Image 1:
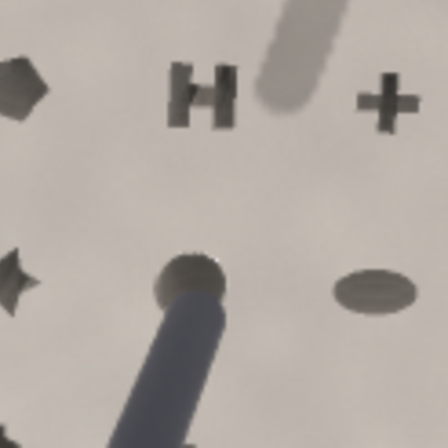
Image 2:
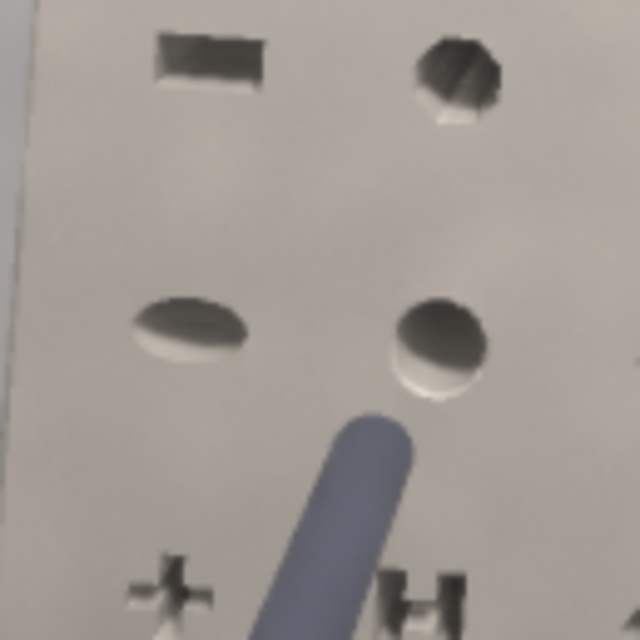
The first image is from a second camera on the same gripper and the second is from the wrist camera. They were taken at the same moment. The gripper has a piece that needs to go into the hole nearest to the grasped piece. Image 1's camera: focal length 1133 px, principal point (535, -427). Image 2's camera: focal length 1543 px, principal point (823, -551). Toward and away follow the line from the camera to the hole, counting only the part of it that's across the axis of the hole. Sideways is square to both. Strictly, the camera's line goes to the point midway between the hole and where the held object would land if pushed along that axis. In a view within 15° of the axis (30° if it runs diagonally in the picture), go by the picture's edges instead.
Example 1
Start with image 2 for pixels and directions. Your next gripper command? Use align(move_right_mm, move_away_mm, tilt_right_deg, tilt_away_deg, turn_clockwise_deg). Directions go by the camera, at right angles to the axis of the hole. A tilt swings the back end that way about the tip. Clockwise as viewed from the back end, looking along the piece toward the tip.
align(1.4, -3.9, -2, -1, 0)
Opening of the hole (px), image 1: (191, 287)
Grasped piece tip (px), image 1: (195, 320)
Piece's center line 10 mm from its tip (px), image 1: (168, 388)
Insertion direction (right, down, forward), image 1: [-0.06, -0.05, 1.00]
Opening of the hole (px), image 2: (438, 348)
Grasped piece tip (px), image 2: (372, 455)
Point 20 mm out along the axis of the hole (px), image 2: (370, 504)
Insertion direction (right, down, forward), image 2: [0.00, 0.00, 1.00]
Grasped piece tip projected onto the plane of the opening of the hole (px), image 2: (405, 382)
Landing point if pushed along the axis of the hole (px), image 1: (215, 261)
